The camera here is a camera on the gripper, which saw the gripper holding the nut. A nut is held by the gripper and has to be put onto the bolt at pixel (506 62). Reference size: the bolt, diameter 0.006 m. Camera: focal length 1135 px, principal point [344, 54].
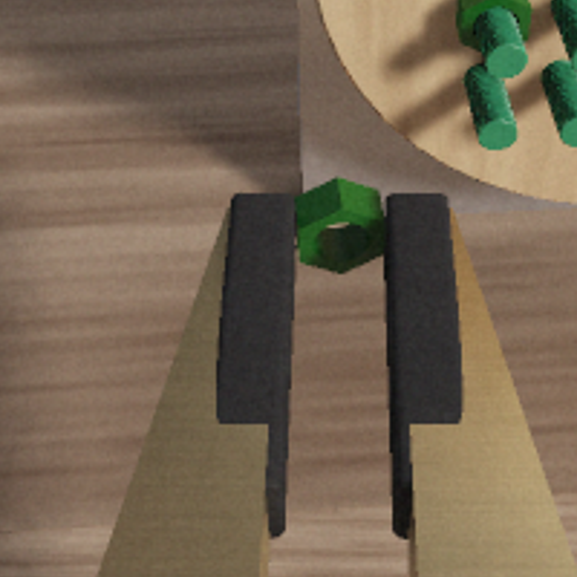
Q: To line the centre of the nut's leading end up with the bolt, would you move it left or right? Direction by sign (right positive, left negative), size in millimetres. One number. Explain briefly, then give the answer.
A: Leading end at [336, 208], bolt at [506, 62]
Gap along the axis ≈ 26.1 mm
Pushed straight on, it lands at [324, 67]
Its miss has a component of 179.9 px left
Scale that way ≈ 7.51 px/mm
Offset = 179.9 / 7.51 = 24.0 mm
Answer: 24.0
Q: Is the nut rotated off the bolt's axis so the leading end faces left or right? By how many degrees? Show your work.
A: Leading end at [336, 208]
10 mm back along its center line: [347, 277]
If it were straight, that would be at [342, 275]
The difference has a component of 4.3 px right
At about 9.25 px/mm, that's 4.3 / 9.25 = 0.5 mm
Its tail end leans asin(0.5 / 10) = 3° that way, so its leading end points left
Answer: left, 3 degrees
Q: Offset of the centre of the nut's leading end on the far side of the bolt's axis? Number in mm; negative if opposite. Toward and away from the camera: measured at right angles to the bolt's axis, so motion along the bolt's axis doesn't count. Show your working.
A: Leading end at [336, 208], bolt at [506, 62]
Gap along the axis ≈ 26.1 mm
Pushed straight on, it lands at [324, 67]
Its miss has a component of 29.0 px to the near side
Scale that way ≈ 5.85 px/mm
Offset = 29.0 / 5.85 = 5.0 mm
Answer: -5.0
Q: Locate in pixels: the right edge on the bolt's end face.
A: [528, 58]
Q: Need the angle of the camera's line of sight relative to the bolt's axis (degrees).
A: 40 degrees
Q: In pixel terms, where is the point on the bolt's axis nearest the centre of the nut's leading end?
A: [547, 201]
